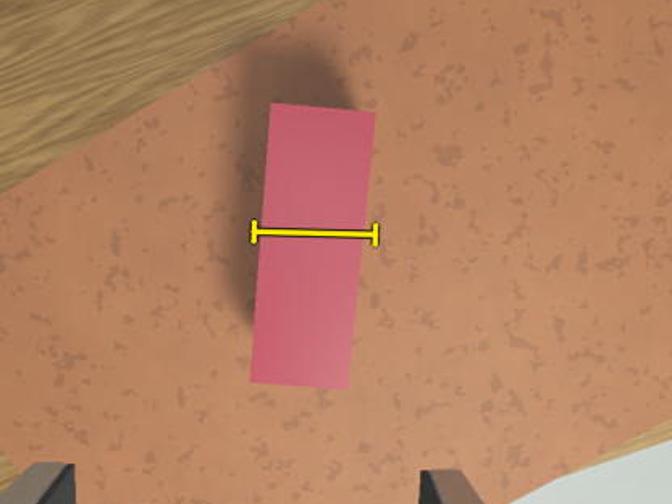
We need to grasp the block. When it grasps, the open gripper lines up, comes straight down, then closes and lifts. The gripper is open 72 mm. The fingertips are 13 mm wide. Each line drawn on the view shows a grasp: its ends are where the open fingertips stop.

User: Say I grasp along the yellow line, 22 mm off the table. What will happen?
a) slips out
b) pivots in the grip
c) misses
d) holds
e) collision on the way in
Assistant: d
